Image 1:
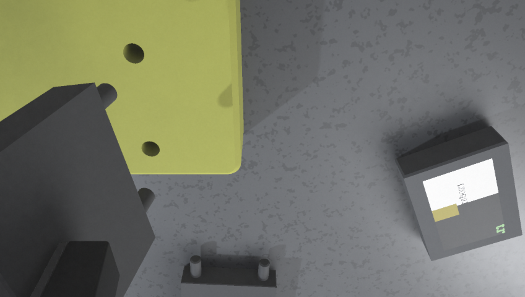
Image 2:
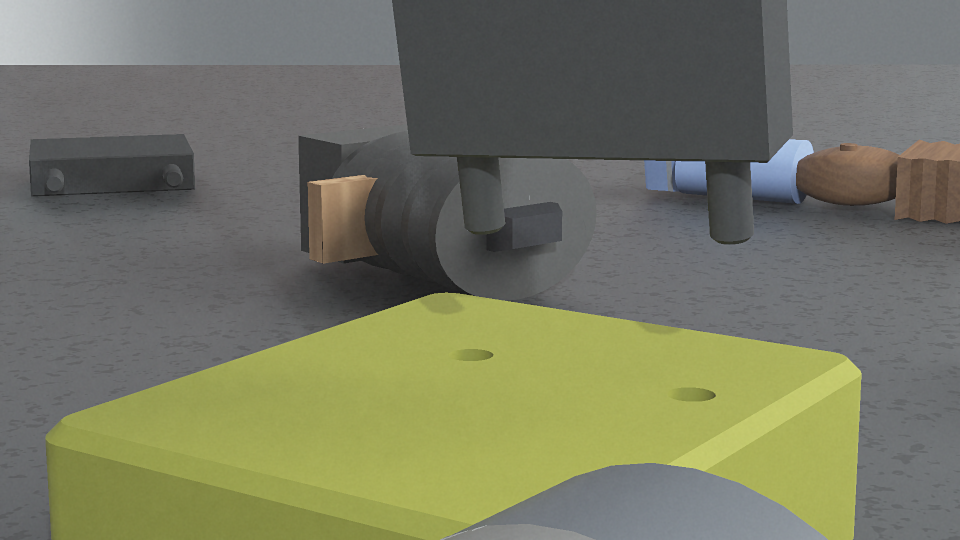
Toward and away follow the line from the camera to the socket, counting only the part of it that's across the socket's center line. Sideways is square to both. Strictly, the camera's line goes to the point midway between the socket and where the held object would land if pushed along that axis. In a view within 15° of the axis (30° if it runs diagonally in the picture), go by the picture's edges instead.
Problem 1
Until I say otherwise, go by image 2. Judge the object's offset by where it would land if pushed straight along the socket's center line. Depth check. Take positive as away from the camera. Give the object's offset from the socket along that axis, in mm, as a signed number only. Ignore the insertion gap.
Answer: -1
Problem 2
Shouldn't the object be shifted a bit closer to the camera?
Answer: No
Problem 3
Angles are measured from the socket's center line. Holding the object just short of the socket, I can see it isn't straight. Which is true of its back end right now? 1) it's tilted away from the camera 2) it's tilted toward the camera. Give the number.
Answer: 2
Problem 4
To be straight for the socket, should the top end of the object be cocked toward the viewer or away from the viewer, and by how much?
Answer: Away from the viewer, 7°
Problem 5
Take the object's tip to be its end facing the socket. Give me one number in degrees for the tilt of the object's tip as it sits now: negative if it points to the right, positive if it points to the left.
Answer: -5°
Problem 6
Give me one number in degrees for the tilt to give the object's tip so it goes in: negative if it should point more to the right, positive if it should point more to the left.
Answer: +5°
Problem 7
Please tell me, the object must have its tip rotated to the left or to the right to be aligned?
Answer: To the left.
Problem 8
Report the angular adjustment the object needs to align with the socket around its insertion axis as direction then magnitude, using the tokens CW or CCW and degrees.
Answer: CW 10
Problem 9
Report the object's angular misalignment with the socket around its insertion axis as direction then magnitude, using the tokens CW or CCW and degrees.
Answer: CCW 10
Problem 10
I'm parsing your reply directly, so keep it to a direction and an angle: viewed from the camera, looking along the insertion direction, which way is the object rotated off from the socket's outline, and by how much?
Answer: counterclockwise 10°
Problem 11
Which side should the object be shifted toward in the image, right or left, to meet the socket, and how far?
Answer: Left, 3 mm
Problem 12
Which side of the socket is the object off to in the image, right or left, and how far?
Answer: Right, 3 mm
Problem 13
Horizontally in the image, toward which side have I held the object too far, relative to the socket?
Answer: The right.
